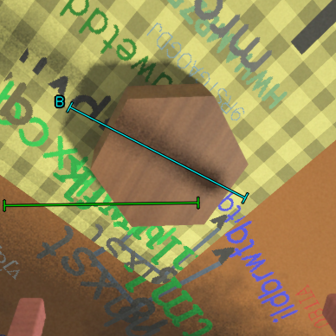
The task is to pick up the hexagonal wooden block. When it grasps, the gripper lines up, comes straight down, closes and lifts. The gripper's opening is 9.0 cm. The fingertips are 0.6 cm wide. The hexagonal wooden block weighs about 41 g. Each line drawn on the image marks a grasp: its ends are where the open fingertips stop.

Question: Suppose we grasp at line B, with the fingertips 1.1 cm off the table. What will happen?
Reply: It's held firmly, and lifts cleanly.
